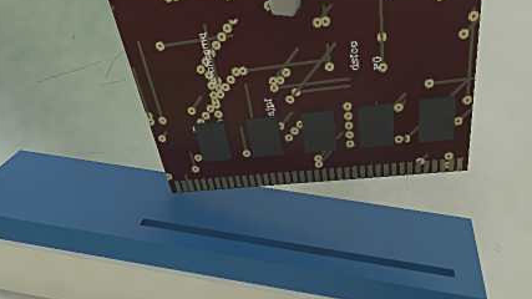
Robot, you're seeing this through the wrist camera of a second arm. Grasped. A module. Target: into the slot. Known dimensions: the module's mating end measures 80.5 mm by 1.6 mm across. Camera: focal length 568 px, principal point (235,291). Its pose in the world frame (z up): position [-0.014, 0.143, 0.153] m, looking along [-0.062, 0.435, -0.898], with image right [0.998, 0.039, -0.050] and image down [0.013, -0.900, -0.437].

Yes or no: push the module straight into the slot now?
No. Tilt the module's tail end 14° right and 6° away from the camera, pivoting on its leading end. Twist it 2° clockwise, as seen from its tail end. Move the module 2.3 mm left and 18.4 mm toward the camera. Then slide it straight in.
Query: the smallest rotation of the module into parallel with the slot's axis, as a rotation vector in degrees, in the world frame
[-5, 13, -6]
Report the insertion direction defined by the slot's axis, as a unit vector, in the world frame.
[-0.08, -0.43, -0.90]
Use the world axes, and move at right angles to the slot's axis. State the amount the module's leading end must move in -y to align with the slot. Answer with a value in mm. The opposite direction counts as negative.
16.1
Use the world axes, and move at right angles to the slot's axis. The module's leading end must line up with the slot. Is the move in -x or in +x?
-x
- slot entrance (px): (292,246)
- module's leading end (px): (309,181)
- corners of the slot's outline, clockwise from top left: (144,218), (453,269), (454,277), (139,224)
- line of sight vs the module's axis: 57°
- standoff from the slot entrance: 9.8 mm
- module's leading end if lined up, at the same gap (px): (296,214)
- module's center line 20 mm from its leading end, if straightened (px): (320,110)
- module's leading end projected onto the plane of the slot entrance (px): (305,212)
